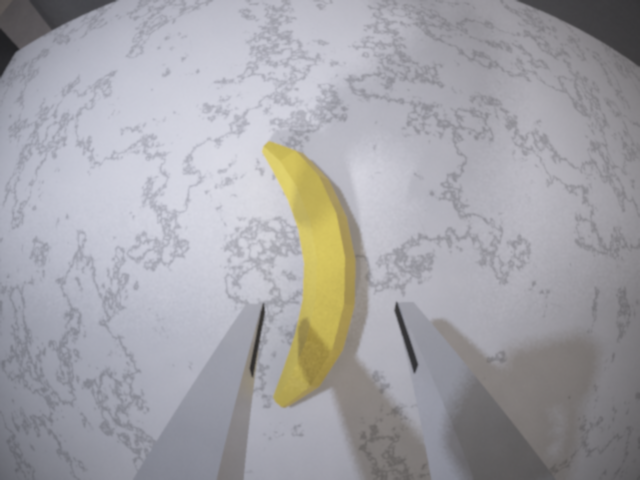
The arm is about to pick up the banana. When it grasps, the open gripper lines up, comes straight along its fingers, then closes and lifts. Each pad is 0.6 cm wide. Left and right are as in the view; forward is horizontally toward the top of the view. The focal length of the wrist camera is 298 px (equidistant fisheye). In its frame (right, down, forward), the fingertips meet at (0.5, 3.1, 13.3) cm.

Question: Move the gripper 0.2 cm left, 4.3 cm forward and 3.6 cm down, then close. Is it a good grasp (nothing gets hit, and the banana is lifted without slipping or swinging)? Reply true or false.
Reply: true

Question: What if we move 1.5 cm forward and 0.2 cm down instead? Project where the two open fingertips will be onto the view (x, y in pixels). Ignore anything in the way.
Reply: (265, 274) and (392, 273)

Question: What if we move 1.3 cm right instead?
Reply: (293, 308) and (421, 304)

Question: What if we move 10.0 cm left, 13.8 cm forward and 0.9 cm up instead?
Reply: (133, 80) and (214, 65)
